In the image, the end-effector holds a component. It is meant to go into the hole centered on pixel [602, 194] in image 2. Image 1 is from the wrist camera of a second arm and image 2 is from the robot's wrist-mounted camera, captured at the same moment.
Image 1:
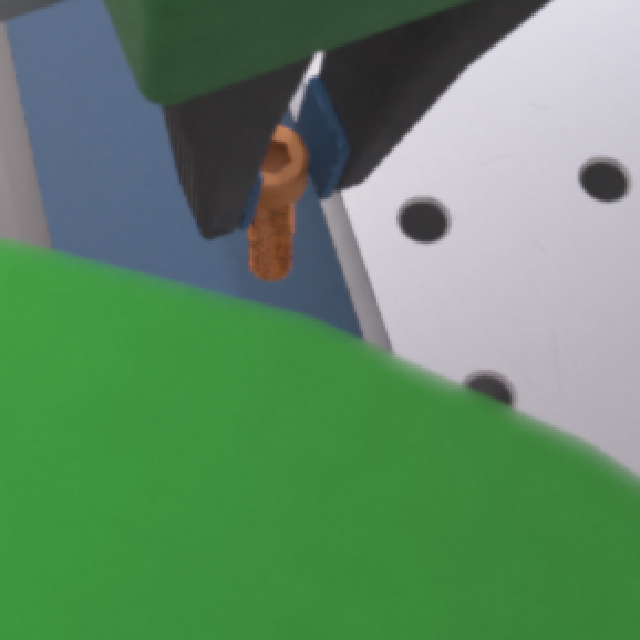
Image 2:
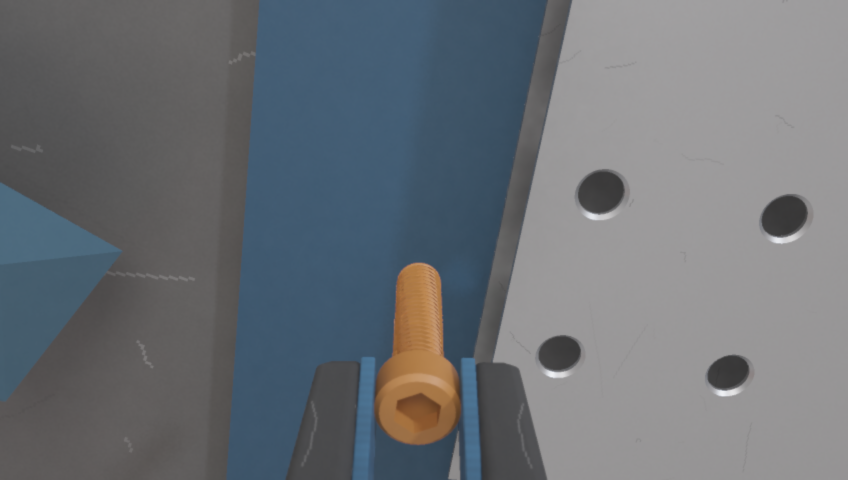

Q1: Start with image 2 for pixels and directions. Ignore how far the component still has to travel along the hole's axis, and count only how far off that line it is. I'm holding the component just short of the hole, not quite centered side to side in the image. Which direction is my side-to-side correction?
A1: Rightward.
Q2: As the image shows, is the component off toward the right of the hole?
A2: No
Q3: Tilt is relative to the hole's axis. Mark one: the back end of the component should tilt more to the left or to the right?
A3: right
